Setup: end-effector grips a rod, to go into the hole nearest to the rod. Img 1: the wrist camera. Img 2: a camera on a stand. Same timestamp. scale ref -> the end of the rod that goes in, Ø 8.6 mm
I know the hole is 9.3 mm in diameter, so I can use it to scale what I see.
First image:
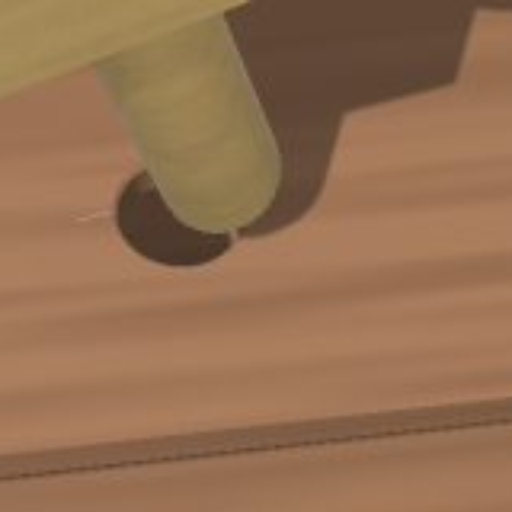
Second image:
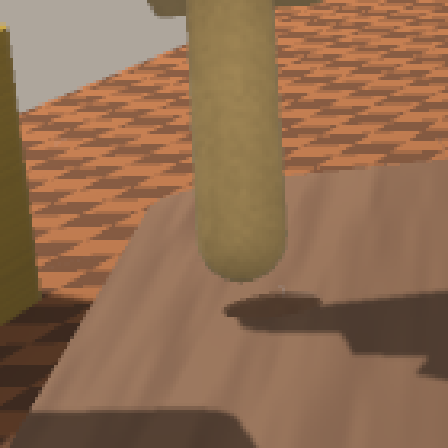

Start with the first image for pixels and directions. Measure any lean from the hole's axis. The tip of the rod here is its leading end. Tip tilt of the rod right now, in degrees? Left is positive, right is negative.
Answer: -21°
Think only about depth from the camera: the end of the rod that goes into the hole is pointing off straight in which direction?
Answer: Away from the camera
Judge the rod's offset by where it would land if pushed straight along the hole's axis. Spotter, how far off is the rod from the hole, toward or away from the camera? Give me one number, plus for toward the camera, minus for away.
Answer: +1 mm
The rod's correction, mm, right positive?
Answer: -4 mm
